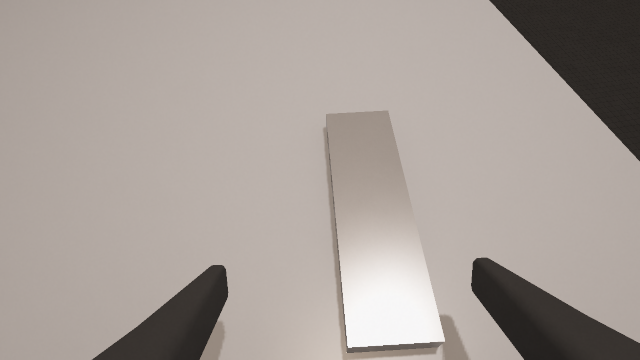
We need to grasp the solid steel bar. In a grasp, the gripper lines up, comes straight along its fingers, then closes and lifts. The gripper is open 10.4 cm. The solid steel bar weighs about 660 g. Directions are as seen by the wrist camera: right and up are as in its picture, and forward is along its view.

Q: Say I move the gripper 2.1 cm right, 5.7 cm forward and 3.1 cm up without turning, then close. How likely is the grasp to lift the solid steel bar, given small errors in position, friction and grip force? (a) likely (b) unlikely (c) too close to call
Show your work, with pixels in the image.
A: Open fingertips: (288, 200) and (466, 195)
Their height above the table: 1.1 cm
Way in: clear.
The fingers overlap it by 1.2 cm from their tips.
Width at the pads: 4.4 cm
Once gripped, the pads press on it head-on.
Weight: about 660 g
Center of mass: (371, 208)
The pads can hold that.
Answer: a
